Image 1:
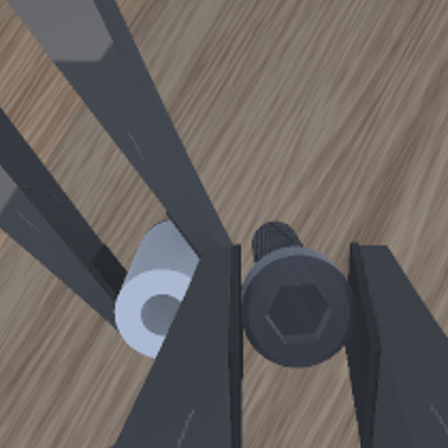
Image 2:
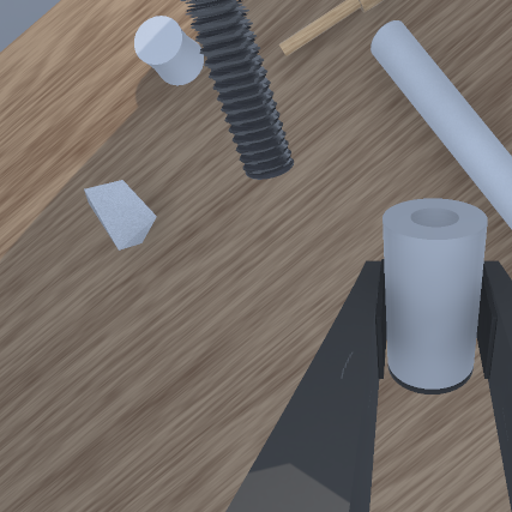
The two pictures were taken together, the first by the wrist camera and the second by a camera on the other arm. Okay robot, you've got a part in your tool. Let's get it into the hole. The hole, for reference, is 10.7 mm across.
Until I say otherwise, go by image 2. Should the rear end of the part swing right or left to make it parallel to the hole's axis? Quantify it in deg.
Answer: Right, 8 degrees
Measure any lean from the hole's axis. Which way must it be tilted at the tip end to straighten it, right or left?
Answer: left
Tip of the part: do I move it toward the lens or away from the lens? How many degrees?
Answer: Toward the lens, 6°
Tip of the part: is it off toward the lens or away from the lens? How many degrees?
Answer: Away from the lens, 6°
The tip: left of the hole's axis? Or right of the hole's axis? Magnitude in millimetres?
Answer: Left, 33.4 mm
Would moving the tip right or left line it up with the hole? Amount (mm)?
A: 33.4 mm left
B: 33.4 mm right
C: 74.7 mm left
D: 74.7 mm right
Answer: B
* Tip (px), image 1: (274, 243)
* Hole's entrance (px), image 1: (163, 315)
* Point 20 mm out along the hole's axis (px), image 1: (153, 352)
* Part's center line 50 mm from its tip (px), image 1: (291, 291)
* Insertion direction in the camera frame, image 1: [-0.01, -0.38, 0.93]
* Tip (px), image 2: (270, 169)
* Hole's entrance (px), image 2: (434, 217)
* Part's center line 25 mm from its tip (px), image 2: (222, 27)
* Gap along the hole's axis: 11.5 mm
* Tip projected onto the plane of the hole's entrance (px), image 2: (279, 223)
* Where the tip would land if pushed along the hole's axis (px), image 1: (273, 227)
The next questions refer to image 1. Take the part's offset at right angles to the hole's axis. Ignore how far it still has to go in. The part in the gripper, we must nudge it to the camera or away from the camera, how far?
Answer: Away from the camera, 24.7 mm.
